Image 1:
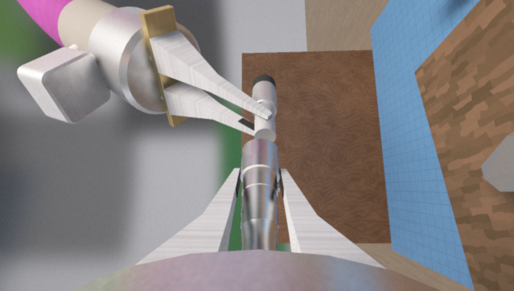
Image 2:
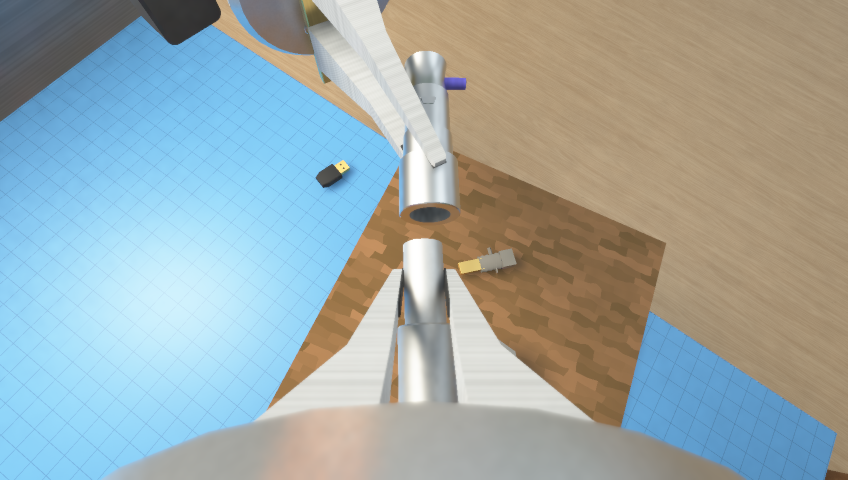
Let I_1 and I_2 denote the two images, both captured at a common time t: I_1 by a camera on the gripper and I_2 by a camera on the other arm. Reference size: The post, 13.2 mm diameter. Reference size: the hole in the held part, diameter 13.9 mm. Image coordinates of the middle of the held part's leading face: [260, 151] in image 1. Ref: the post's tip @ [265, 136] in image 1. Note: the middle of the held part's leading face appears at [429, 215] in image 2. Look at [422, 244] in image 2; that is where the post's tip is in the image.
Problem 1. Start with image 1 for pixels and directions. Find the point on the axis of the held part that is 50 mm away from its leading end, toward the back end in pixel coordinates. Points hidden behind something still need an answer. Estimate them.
[259, 233]

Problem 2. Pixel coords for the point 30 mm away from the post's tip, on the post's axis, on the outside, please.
[265, 175]

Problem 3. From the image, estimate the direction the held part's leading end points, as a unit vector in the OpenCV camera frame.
[0.01, -0.70, 0.72]

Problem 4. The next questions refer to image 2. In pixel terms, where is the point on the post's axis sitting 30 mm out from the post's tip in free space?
[419, 166]

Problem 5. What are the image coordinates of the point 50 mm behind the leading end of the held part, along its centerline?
[426, 92]

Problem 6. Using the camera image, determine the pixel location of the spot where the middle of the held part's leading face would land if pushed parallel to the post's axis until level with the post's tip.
[431, 242]

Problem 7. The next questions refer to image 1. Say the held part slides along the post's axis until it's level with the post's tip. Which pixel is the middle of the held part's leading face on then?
[260, 140]

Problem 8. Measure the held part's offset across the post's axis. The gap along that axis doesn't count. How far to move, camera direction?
2.6 mm toward the camera.

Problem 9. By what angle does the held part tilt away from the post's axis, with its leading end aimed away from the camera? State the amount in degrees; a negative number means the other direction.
-1

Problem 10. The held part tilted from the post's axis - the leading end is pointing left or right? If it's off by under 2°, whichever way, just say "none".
none

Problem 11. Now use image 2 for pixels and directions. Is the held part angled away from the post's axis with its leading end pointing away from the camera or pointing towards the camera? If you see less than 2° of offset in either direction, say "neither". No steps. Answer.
neither
